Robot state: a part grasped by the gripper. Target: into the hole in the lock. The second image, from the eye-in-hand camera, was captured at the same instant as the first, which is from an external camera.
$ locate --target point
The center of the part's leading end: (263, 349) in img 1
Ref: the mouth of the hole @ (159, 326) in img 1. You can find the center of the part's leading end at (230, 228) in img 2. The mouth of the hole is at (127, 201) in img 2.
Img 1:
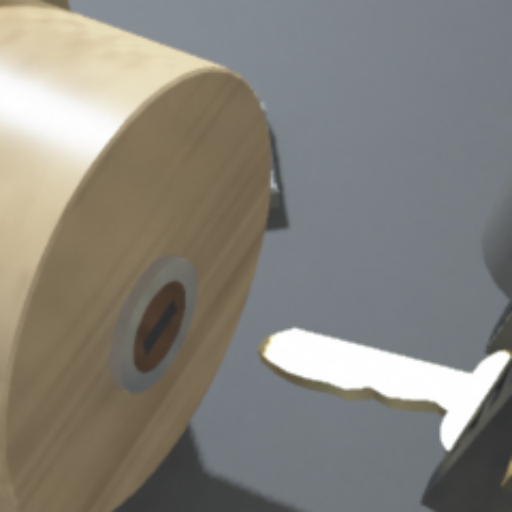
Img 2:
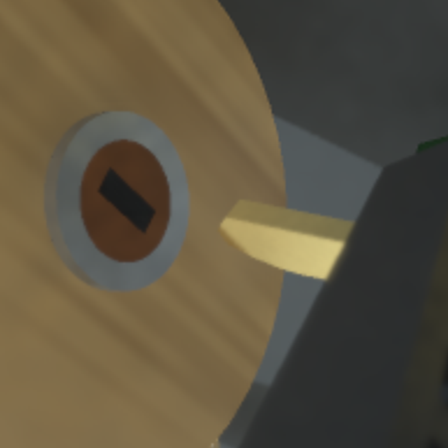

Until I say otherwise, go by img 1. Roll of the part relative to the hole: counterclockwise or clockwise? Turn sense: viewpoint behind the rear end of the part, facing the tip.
clockwise

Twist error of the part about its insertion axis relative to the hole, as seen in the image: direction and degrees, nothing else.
clockwise 7°

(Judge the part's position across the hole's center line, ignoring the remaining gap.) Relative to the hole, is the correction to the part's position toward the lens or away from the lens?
Away from the lens

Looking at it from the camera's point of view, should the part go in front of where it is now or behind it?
behind

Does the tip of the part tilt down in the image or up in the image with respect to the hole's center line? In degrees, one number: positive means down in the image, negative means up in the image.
6

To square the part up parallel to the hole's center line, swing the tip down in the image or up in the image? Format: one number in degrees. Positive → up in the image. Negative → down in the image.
6

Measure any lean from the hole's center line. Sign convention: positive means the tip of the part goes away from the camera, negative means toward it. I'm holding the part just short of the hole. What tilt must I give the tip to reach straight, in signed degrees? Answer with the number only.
-10

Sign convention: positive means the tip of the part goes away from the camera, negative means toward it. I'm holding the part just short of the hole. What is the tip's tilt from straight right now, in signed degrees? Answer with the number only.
10

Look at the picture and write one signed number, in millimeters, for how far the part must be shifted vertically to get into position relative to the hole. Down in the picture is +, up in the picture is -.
+2.4 mm

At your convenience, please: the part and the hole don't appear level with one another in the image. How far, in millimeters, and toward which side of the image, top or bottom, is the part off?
Toward the top, 2.4 mm
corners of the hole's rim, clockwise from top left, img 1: (173, 297), (176, 311), (145, 356), (142, 342)
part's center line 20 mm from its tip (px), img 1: (395, 384)
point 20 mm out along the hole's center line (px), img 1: (289, 379)
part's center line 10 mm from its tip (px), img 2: (302, 244)
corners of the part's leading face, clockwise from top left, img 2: (231, 212), (242, 227), (228, 244), (217, 230)
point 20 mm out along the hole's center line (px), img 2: (276, 196)
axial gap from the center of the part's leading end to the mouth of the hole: 16.3 mm
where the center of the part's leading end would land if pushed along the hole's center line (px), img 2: (108, 230)
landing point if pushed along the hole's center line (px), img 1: (156, 306)

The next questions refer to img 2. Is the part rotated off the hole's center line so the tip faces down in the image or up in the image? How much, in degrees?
9 deg up

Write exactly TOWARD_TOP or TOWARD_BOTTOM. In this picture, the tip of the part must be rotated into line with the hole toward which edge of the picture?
TOWARD_BOTTOM
